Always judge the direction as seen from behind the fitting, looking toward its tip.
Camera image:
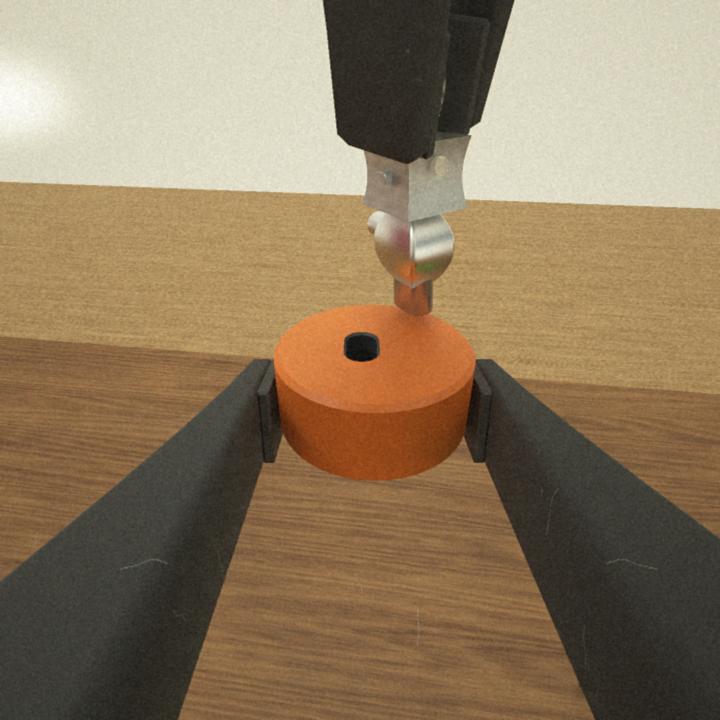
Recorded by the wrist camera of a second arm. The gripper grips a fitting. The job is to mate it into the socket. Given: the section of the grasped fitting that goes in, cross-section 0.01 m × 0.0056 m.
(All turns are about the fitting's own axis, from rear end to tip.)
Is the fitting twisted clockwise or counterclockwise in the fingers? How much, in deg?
23° clockwise

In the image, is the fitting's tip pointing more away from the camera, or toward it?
Away

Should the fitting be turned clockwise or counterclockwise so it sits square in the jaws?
Counterclockwise
